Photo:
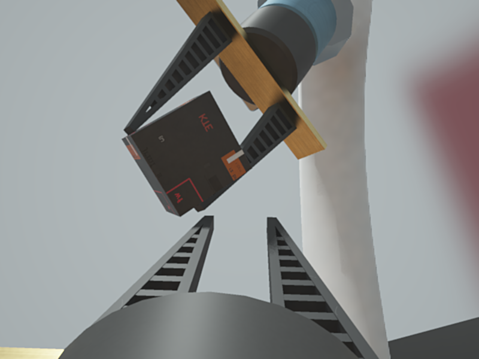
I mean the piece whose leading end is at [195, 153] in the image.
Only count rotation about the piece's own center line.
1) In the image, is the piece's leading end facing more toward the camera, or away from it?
toward
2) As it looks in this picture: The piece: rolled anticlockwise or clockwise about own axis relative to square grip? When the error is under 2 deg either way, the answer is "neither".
clockwise
